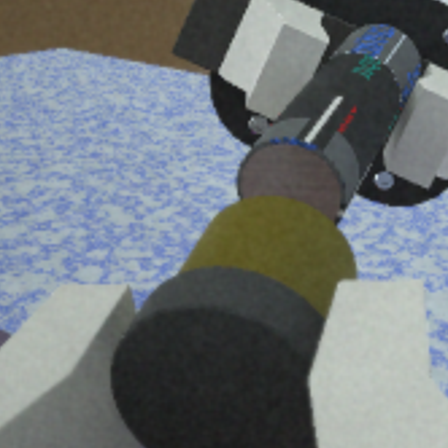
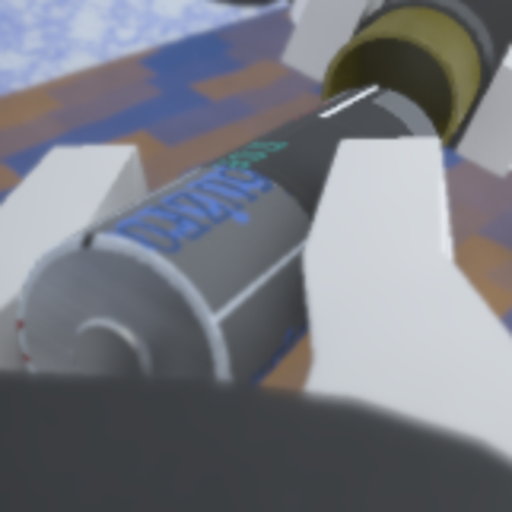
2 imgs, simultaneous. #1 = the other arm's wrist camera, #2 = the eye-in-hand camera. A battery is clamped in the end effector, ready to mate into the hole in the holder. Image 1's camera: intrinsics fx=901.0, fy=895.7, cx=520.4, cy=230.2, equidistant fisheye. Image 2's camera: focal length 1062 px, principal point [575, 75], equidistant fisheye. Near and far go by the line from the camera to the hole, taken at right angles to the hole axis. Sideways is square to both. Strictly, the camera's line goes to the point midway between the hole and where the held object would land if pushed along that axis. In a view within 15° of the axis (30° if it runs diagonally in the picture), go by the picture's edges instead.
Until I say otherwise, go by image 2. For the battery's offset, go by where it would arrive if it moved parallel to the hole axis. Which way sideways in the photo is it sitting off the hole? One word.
right
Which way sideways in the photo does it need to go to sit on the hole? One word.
left
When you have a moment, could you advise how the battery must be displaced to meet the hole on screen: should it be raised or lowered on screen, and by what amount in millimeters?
Raised, 1.4 mm
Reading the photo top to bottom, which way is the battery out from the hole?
Toward the bottom
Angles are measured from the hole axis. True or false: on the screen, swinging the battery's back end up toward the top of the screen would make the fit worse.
True
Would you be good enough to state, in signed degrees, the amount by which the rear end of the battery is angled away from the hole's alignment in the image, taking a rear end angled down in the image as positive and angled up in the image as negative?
-4°
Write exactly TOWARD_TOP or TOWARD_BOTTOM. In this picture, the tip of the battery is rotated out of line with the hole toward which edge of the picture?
TOWARD_BOTTOM
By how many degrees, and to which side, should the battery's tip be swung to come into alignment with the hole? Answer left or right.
4 degrees, left
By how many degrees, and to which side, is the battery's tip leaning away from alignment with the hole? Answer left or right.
4 degrees, right
